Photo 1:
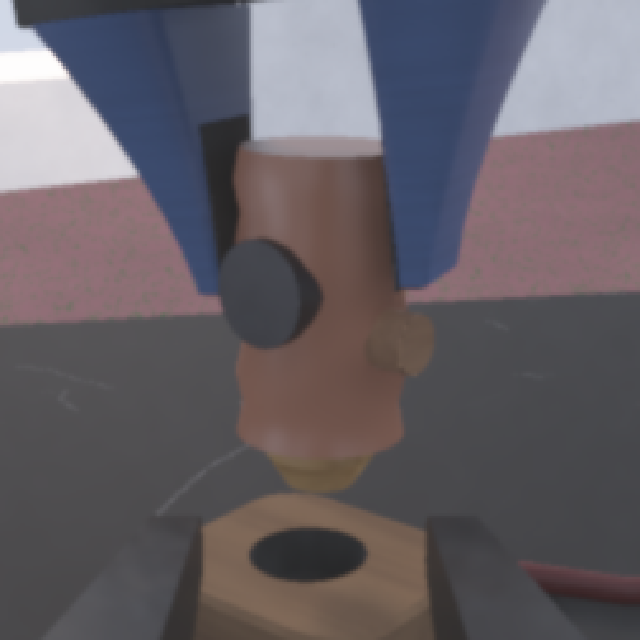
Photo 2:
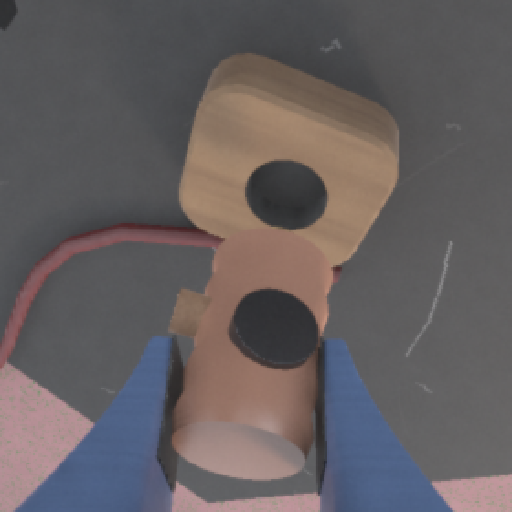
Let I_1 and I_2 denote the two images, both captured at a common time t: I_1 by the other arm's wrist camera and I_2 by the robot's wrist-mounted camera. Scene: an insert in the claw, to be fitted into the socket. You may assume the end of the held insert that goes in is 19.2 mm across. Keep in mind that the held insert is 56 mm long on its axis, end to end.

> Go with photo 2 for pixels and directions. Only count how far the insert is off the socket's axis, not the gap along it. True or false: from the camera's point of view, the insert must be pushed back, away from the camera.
False
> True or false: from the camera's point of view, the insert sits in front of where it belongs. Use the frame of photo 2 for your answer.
False
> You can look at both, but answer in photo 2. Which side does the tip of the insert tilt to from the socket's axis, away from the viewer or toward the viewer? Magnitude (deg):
toward, 3 degrees
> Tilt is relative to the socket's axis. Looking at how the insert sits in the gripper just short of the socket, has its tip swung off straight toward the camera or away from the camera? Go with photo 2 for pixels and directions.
Its tip has swung 3° toward the camera.
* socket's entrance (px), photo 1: [308, 553]
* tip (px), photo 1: [319, 479]
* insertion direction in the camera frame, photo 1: [0.01, 0.89, 0.46]
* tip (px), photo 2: [277, 245]
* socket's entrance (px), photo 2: [286, 197]
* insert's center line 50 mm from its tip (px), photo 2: [243, 424]
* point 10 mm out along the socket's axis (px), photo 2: [280, 223]
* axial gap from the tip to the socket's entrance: 12.2 mm
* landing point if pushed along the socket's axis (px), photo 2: [284, 212]
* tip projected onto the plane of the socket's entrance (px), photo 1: [320, 541]
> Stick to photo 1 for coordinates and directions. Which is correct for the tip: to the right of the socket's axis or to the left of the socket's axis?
right
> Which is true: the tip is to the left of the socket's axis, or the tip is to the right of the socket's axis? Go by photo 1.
right
